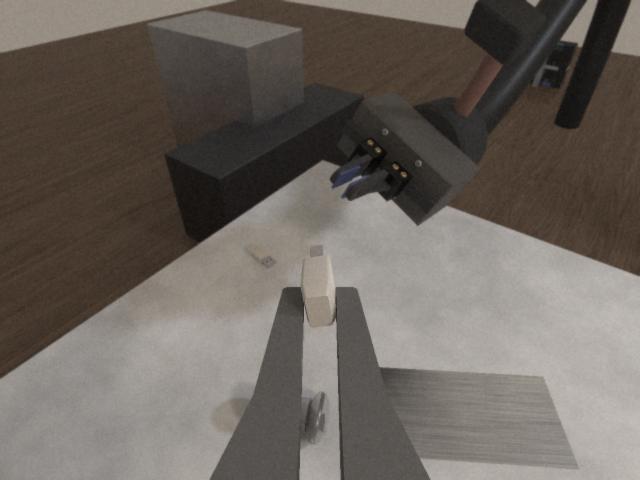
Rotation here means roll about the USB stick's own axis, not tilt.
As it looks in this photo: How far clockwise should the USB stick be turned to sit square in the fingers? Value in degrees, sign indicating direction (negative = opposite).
9

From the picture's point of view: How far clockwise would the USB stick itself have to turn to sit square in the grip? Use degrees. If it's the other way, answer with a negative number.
9

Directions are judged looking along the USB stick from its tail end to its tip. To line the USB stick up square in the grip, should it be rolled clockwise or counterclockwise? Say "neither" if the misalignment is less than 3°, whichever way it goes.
Clockwise

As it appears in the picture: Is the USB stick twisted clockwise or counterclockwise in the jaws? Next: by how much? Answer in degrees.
Counterclockwise, 9°
